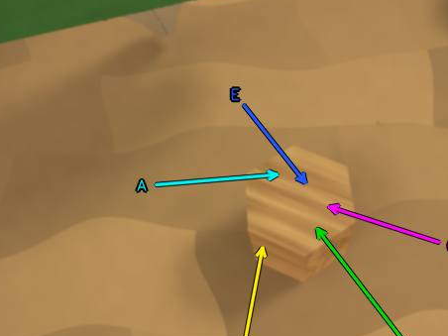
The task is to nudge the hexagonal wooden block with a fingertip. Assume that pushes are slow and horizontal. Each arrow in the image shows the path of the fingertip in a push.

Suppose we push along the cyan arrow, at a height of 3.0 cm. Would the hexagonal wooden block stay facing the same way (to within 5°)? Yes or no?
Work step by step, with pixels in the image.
The push goes from (156, 184) to (276, 174).
In the image, it goes mostly right.
The center of mass is at (298, 217). Projected to the push's height, it's at (299, 206).
The push's line passes above the center of mass.
Pushing right, above the center of mass, turns it clockwise.
Answer: No
